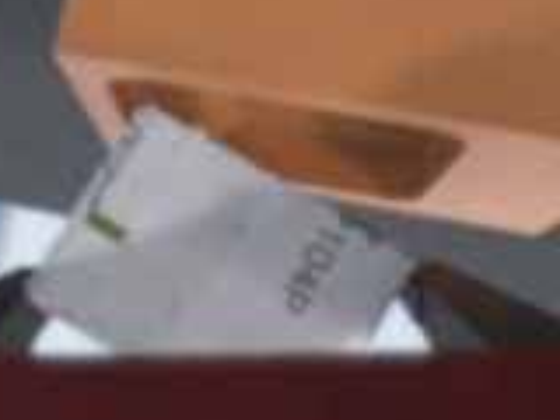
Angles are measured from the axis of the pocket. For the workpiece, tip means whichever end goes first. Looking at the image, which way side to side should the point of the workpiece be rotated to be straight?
Left
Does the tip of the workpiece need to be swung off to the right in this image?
No.
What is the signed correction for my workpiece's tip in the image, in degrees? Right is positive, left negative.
-21°
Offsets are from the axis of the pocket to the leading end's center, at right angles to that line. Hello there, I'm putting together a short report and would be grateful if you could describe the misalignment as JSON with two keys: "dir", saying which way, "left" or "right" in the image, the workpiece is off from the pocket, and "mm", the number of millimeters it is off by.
{"dir": "right", "mm": 2}
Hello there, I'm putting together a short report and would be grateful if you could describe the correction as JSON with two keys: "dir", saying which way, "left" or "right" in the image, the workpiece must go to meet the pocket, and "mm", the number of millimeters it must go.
{"dir": "left", "mm": 2}
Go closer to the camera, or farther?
Closer.
